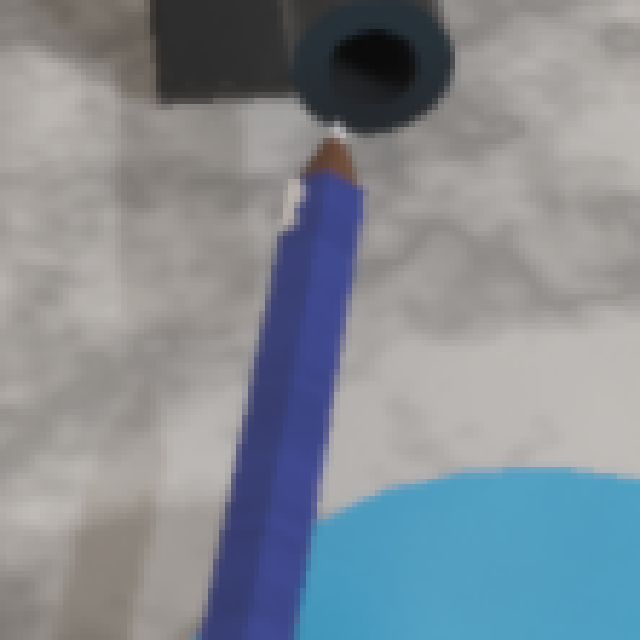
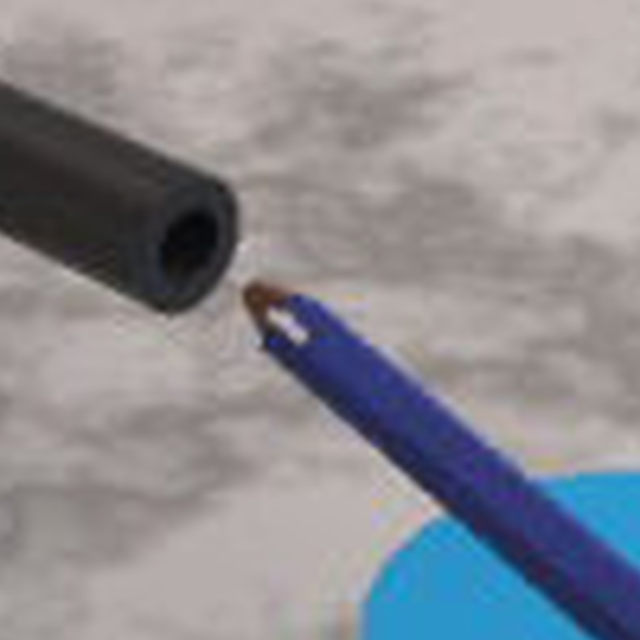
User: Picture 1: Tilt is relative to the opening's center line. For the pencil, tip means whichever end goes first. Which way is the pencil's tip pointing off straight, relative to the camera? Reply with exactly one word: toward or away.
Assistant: toward

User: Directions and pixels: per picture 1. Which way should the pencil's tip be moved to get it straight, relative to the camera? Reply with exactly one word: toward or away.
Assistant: away

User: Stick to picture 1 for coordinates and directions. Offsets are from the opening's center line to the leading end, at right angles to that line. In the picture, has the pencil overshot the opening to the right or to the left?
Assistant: It has overshot to the left.

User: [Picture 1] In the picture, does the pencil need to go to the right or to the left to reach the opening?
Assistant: It needs to go to the right.

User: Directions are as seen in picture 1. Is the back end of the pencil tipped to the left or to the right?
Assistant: left

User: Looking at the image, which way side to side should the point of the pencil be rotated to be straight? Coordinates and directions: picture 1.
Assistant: Left

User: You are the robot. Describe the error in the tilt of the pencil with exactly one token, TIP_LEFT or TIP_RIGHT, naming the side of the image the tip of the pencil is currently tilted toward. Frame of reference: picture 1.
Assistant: TIP_RIGHT

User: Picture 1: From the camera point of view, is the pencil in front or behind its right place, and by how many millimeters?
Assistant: In front, 2.5 mm

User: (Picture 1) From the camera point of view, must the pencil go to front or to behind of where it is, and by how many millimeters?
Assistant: To behind, 2.5 mm

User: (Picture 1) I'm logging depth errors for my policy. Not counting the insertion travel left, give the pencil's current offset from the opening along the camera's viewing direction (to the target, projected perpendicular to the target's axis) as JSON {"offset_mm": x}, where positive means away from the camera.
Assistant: {"offset_mm": -2.5}
